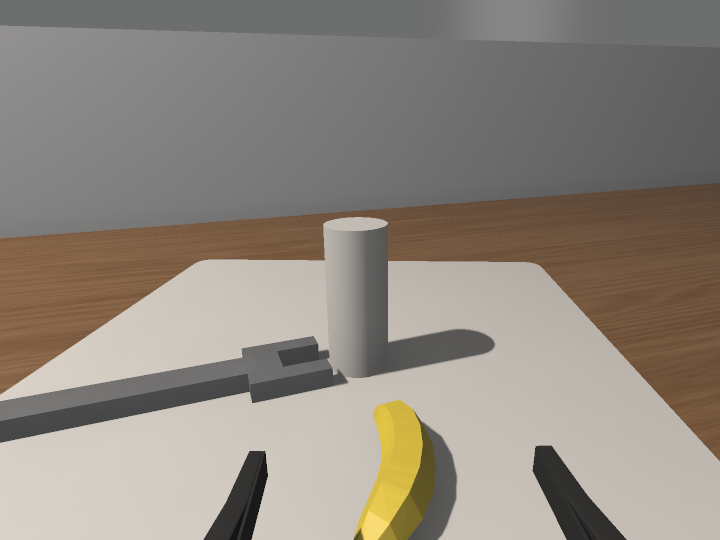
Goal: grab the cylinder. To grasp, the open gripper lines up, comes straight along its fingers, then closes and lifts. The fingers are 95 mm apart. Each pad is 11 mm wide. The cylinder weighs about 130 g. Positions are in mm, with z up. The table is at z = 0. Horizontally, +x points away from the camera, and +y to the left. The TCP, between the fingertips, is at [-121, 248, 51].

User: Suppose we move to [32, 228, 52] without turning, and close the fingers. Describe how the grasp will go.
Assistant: A finger hits the cylinder on the way in.

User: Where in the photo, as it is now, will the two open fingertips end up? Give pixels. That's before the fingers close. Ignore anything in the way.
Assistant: [339, 300] and [480, 298]

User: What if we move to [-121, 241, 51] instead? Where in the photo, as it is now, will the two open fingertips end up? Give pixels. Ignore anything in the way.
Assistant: [287, 463] and [553, 458]

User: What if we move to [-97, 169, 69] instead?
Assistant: [475, 378] and [717, 374]

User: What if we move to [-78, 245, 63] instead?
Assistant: [290, 370] and [506, 366]

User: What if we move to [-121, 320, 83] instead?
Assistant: [43, 389] and [326, 383]

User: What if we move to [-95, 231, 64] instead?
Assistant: [318, 392] and [555, 387]

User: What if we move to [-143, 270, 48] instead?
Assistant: [182, 521] and [485, 515]
